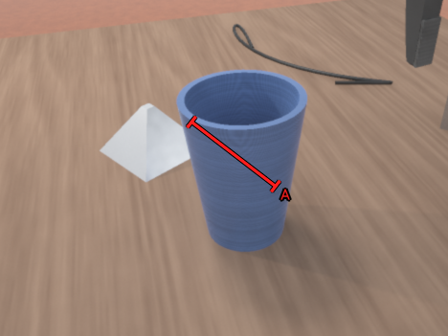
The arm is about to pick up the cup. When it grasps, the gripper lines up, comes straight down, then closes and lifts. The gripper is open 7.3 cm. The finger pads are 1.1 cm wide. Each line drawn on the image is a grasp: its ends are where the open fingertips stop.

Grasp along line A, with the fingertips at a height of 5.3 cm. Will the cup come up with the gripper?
Yes
